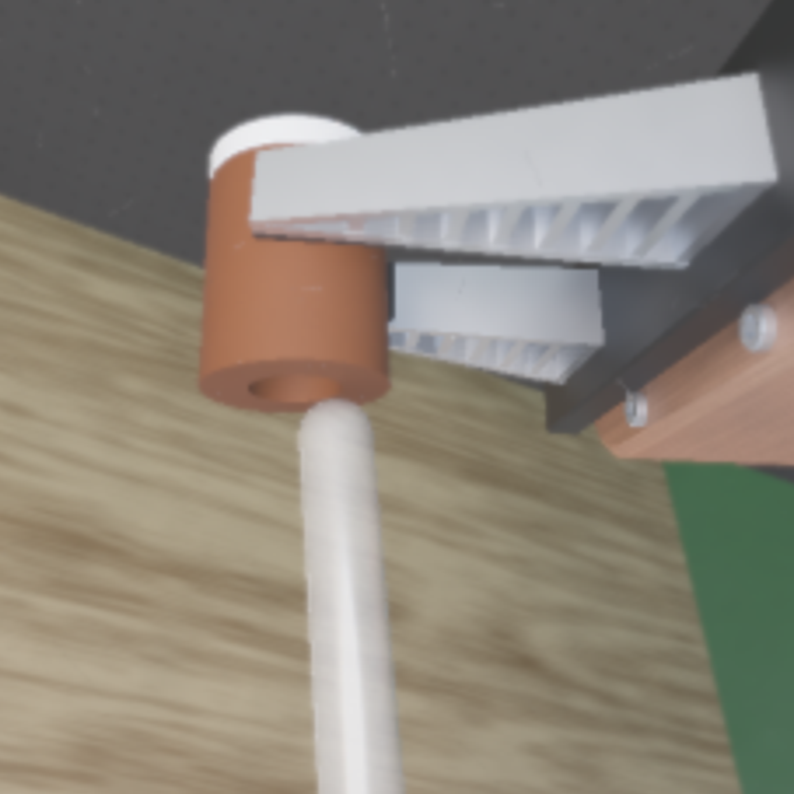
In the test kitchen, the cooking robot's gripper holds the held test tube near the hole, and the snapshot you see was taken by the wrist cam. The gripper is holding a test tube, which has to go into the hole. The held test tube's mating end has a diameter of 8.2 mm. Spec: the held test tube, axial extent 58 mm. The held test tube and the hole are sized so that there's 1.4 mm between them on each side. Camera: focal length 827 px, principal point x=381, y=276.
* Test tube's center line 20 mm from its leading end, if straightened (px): x=334, y=586
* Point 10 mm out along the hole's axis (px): x=294, y=476
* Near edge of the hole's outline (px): x=294, y=374
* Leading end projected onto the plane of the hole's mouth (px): x=333, y=386

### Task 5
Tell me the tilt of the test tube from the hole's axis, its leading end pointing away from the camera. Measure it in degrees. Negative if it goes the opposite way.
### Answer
0.3
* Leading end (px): x=333, y=400

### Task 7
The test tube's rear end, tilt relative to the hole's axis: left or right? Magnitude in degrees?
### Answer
3.5° right
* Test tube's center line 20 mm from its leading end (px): x=346, y=585
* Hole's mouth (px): x=295, y=389
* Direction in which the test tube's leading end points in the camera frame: [-0.09, -0.91, 0.41]
